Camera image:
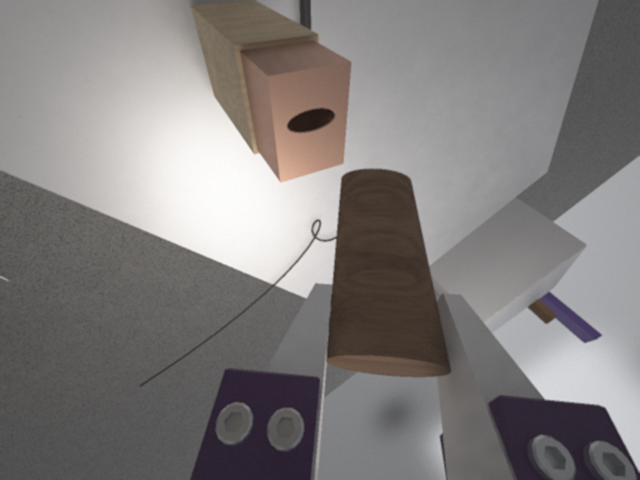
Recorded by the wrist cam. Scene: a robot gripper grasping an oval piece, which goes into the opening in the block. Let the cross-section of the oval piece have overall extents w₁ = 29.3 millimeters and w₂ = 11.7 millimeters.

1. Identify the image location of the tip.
(376, 180)

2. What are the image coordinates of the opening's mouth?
(312, 120)

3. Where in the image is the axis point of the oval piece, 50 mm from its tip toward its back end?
(381, 276)

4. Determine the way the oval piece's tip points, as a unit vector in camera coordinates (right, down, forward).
[0.09, -0.72, 0.69]

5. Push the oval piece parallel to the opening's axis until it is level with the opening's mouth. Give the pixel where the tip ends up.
(308, 117)

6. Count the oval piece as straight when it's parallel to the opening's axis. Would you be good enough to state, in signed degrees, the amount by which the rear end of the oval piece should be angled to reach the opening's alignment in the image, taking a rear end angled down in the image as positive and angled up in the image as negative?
-22°

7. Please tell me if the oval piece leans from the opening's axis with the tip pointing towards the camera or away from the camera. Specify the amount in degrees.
away, 26°

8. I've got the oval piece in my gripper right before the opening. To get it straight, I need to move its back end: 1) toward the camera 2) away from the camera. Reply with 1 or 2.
2

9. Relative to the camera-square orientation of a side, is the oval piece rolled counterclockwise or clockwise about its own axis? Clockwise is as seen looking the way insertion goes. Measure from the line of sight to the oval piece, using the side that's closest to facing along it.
clockwise

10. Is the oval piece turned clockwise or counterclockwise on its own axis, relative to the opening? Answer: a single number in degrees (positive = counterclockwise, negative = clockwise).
0

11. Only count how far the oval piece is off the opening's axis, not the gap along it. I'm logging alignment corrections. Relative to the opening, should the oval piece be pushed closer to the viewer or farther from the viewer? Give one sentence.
It should be pushed farther from the viewer.

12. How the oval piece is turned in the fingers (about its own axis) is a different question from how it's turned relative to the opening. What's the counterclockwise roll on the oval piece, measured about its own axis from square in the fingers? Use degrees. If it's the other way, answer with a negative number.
0

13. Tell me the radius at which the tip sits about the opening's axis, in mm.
3.0 mm
